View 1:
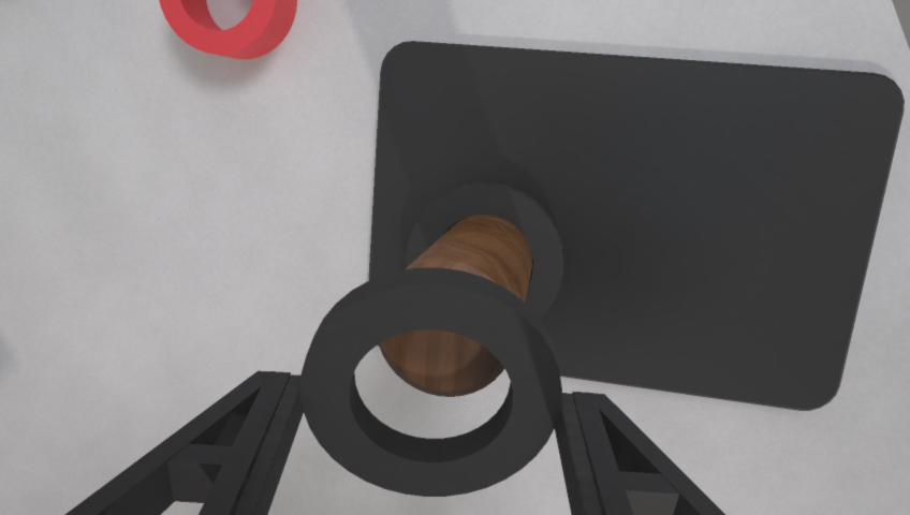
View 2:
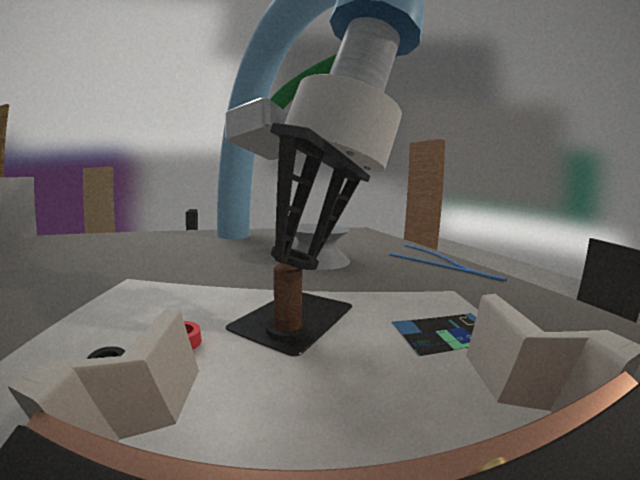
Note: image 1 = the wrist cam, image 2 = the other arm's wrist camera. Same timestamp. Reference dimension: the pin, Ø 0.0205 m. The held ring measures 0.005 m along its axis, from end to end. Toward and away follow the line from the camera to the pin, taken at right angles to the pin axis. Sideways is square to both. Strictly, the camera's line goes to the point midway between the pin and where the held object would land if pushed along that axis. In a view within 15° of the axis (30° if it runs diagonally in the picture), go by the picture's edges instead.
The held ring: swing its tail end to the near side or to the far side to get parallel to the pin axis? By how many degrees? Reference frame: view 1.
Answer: 8.1° to the near side

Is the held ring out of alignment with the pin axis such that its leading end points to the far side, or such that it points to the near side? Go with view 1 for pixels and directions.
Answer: Near side

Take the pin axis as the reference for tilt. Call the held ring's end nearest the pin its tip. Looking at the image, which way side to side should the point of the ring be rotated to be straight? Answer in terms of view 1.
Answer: Right

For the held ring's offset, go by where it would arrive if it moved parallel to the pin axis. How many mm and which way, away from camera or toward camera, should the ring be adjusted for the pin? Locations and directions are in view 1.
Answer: 4.4 mm toward the camera.
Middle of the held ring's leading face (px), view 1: [432, 377]
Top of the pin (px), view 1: [442, 333]
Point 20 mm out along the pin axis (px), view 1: [408, 391]
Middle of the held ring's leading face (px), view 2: [293, 260]
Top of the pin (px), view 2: [288, 266]
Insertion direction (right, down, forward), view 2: [-0.04, 0.98, 0.19]
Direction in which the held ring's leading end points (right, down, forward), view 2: [-0.31, 0.94, 0.13]
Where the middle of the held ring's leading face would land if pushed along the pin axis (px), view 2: [293, 267]
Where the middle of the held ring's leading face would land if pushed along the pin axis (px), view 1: [439, 364]
